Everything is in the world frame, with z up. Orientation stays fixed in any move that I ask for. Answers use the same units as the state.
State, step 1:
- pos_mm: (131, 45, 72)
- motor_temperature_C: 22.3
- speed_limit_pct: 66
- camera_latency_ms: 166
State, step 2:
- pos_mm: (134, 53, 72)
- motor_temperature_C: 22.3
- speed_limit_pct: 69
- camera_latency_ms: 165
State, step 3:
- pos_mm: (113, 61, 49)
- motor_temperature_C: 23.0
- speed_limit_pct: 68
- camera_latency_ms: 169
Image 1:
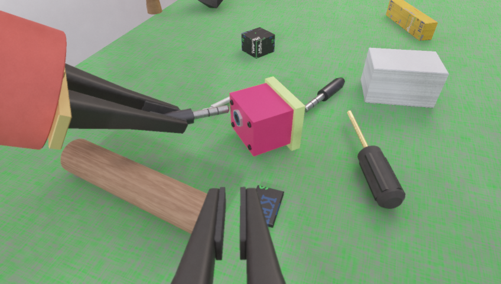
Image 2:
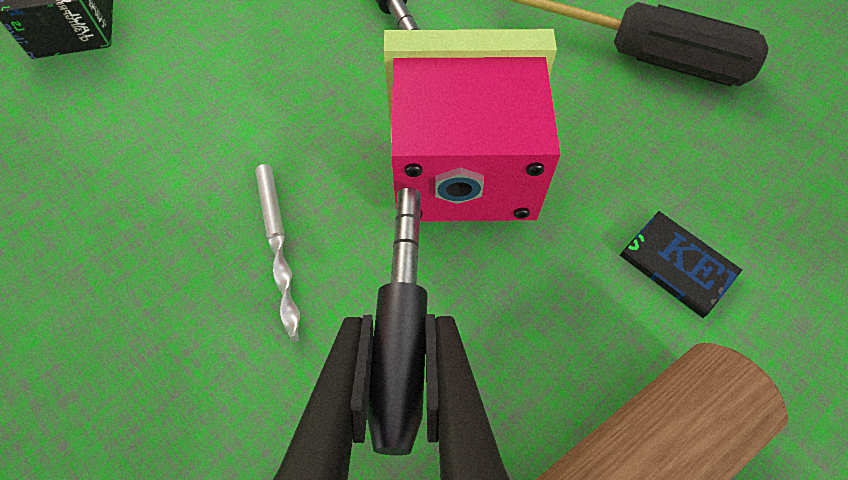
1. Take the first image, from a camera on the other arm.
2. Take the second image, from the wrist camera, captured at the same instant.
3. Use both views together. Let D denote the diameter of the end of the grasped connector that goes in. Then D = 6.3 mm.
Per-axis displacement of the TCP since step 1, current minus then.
(-18, 16, -23)

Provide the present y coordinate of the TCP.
61 mm
